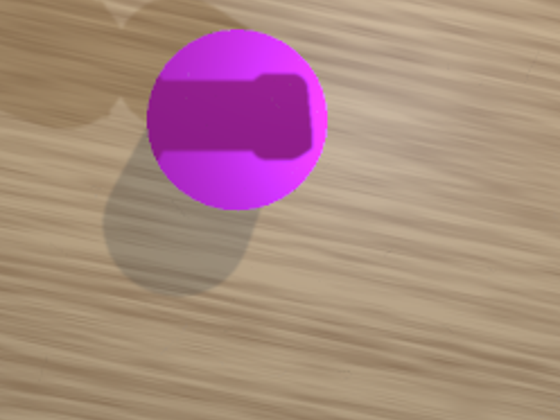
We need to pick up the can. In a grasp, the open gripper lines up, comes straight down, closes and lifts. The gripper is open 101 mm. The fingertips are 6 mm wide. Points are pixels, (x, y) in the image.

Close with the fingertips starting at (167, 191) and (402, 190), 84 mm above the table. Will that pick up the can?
No
